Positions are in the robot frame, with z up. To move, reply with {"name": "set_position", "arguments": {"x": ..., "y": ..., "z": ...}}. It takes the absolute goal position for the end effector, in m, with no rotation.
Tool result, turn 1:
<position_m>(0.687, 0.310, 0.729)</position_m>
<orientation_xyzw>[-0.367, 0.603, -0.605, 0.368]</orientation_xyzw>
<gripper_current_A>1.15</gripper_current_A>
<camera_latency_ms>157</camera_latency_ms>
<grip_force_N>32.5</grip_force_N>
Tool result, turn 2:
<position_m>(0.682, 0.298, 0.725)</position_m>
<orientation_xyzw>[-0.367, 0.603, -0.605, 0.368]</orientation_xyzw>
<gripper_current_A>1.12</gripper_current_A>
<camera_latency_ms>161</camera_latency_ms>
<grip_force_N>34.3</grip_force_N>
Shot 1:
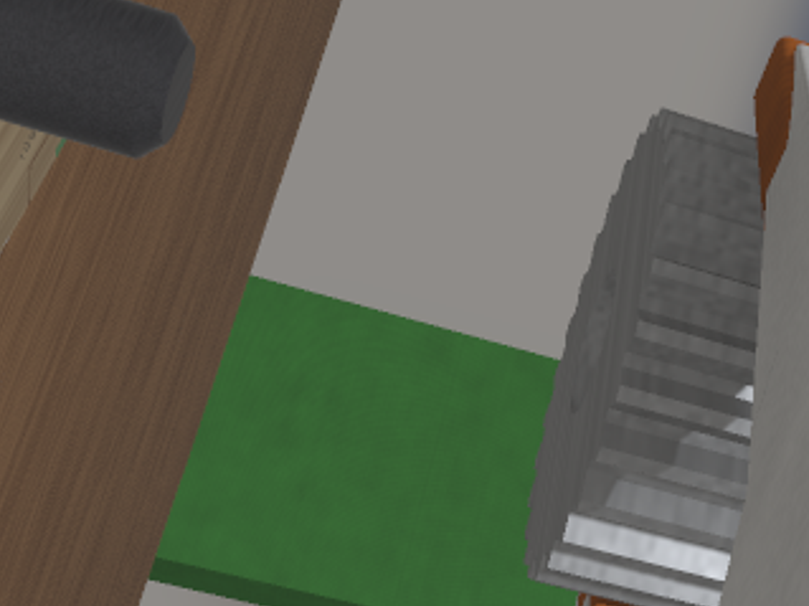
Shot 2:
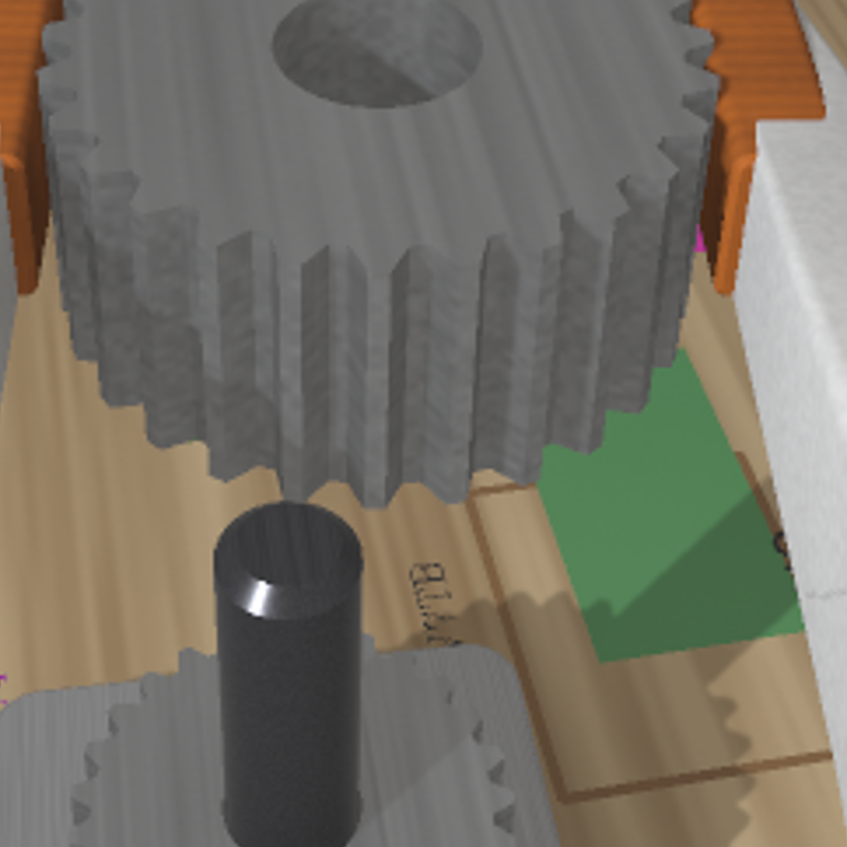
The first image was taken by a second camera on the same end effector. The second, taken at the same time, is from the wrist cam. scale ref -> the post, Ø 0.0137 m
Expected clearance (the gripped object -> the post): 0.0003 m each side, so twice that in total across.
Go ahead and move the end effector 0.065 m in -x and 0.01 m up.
{"name": "set_position", "arguments": {"x": 0.617, "y": 0.298, "z": 0.735}}

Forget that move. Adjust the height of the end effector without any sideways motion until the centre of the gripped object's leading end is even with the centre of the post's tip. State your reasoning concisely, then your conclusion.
Now at (0.682, 0.298, 0.725)
Move by (0.000, 0.000, -0.042)
x: 0.682 + 0.000 = 0.682
y: 0.298 + 0.000 = 0.298
z: 0.725 - 0.042 = 0.683
Answer: {"name": "set_position", "arguments": {"x": 0.682, "y": 0.298, "z": 0.683}}
